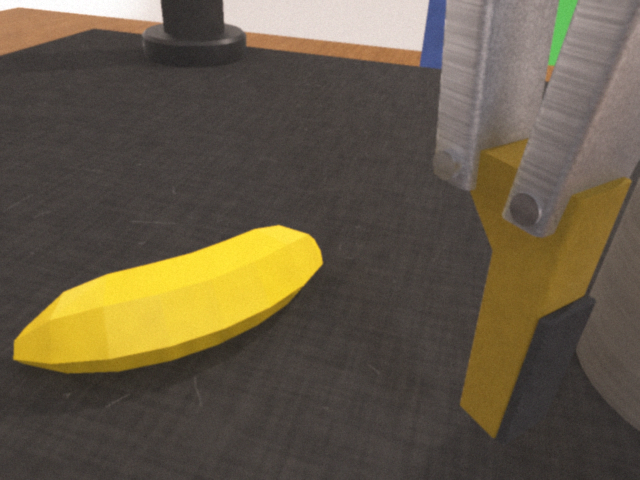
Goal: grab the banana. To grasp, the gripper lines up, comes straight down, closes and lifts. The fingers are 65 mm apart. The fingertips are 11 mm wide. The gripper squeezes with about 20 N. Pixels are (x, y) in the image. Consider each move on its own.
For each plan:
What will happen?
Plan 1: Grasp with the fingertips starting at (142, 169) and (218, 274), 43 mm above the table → The fingers miss it, and close on air.
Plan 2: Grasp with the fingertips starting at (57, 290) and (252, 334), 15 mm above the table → It slips out of the fingers as they lift.
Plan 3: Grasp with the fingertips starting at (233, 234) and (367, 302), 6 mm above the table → It's held firmly, and lifts cleanly.
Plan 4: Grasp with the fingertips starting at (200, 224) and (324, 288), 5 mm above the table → It's held firmly, and lifts cleanly.
